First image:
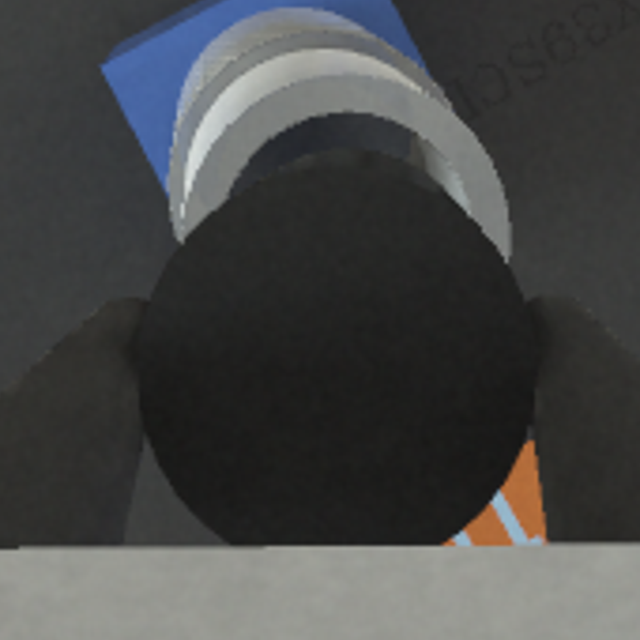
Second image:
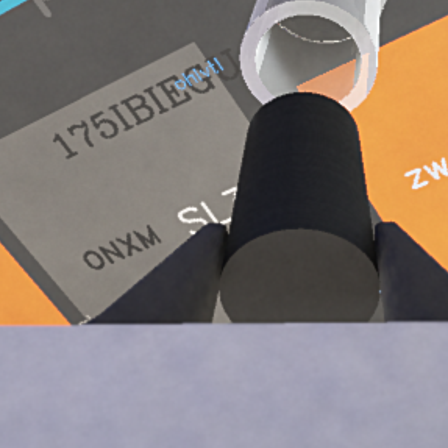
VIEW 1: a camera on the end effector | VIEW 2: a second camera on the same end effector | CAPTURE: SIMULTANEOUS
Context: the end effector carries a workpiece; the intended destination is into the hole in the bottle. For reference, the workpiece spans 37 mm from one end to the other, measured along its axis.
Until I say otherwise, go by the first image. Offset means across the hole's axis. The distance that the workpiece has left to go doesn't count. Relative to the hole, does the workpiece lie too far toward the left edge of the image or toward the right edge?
It lies too far toward the left edge.
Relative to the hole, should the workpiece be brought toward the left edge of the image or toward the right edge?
It should be brought toward the right edge.
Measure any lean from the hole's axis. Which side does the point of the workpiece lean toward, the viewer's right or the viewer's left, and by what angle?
The viewer's right, 5°
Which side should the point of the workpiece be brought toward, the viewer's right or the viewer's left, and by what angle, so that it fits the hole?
The viewer's left, 5°
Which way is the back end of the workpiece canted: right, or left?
It's canted left.
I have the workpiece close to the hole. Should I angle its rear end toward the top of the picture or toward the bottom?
Bottom
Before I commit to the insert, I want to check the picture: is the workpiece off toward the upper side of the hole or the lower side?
It's off toward the upper side in the picture.
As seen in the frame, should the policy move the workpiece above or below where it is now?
Below
